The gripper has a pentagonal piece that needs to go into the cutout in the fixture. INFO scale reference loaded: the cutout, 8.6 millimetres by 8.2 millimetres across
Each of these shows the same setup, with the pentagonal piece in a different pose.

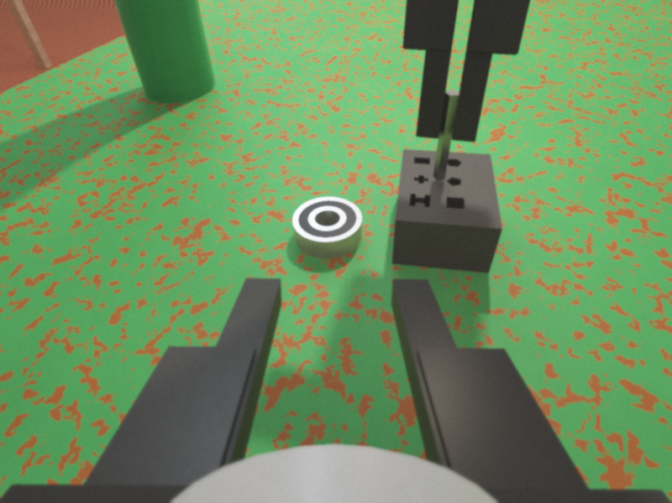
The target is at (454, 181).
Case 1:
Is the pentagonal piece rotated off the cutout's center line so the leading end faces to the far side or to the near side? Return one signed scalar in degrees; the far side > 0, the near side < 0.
0

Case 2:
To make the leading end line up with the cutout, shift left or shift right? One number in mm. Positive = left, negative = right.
-9.0

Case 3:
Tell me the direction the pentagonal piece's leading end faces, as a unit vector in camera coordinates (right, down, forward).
[0.04, 0.72, 0.69]

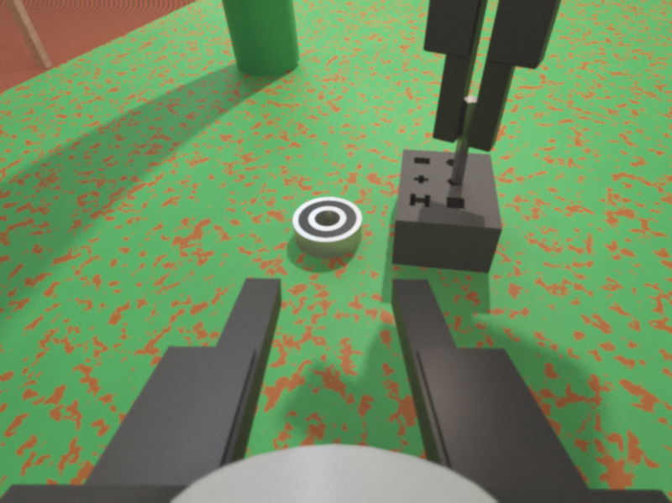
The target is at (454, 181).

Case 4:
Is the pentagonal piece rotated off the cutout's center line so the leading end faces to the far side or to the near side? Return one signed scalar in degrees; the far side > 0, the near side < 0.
4

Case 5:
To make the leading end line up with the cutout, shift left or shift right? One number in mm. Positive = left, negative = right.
1.6

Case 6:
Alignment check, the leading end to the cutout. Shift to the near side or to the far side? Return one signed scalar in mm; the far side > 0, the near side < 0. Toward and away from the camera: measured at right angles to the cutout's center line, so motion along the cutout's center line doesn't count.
0.8

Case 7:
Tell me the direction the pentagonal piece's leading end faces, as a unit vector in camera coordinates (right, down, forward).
[0.07, 0.68, 0.73]

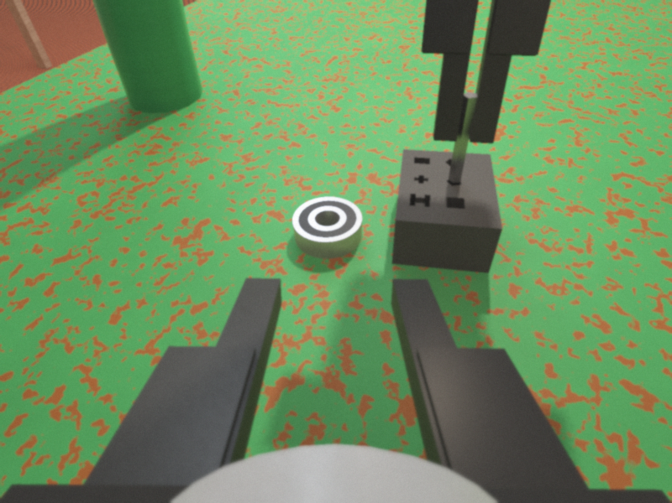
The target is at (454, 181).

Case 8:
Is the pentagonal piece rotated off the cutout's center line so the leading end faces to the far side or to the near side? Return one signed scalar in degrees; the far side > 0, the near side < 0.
0

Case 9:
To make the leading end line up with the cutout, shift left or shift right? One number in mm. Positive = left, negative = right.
0.0

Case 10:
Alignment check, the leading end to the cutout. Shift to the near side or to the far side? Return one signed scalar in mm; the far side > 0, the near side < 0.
0.0

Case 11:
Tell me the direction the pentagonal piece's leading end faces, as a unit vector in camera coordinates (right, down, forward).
[0.04, 0.72, 0.69]

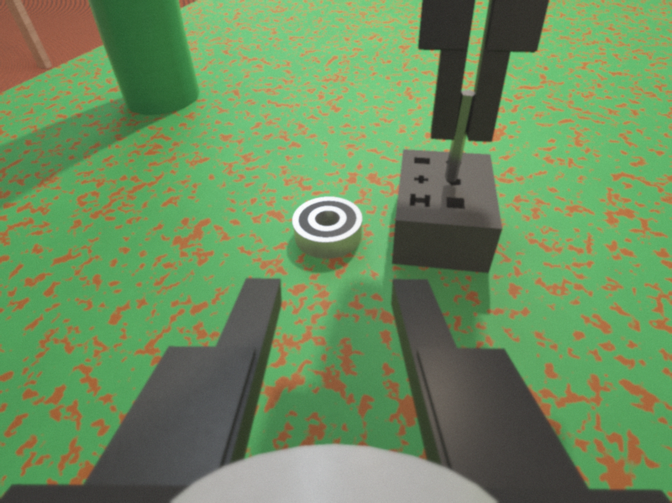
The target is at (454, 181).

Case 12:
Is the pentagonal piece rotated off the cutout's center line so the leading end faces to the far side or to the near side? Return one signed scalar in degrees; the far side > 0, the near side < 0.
0

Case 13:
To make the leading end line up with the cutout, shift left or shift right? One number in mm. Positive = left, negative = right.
-2.4

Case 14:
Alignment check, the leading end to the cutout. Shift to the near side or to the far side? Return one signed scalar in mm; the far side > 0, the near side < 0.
3.6

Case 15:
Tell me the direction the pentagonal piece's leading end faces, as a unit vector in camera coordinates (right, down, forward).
[0.02, 0.72, 0.70]

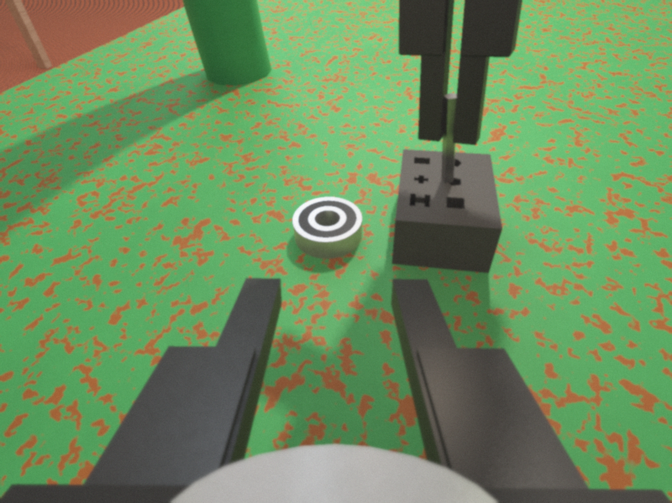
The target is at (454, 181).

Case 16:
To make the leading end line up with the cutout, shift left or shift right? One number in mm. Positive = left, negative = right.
-4.0

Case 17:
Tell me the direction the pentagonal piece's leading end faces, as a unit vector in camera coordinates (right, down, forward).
[0.14, 0.73, 0.67]

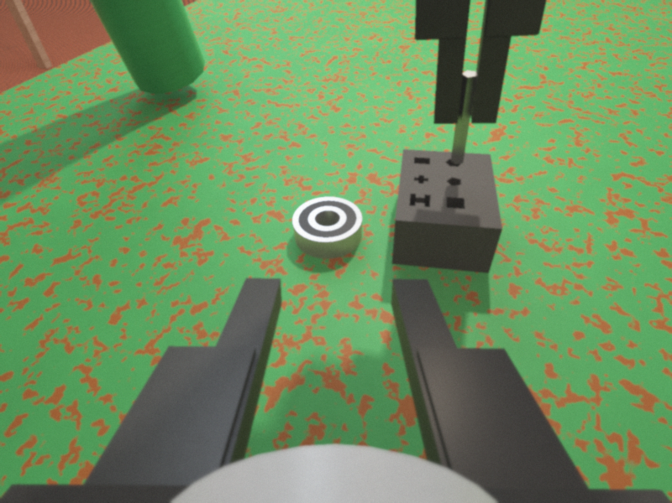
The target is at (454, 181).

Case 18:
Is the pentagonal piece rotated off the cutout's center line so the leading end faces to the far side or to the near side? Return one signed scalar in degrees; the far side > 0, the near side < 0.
3

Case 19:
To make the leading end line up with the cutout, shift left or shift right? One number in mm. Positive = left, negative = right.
-0.5

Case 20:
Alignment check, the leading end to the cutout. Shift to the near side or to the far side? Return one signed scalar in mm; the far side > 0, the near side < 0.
-3.9

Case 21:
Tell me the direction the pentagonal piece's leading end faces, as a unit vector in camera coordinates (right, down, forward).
[0.08, 0.69, 0.72]

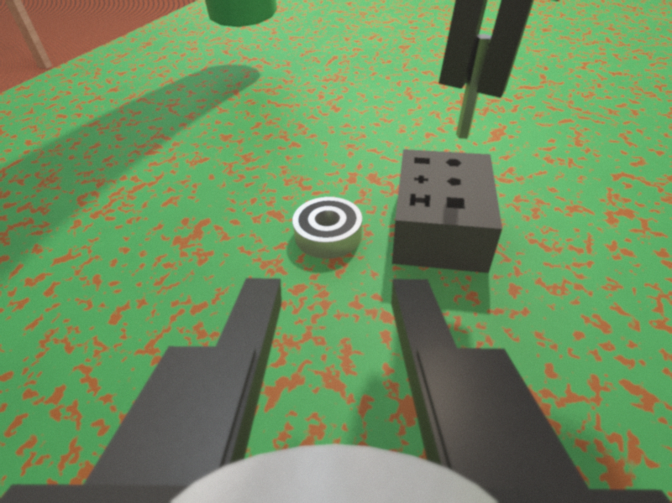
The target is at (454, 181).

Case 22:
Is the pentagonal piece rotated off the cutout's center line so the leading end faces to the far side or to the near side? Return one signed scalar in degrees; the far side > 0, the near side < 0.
-1

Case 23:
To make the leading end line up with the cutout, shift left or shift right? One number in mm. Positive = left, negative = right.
-0.2

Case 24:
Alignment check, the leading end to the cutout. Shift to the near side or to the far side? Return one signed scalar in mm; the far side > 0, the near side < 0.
-1.6

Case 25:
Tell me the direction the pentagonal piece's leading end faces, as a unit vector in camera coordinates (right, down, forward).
[0.01, 0.73, 0.69]
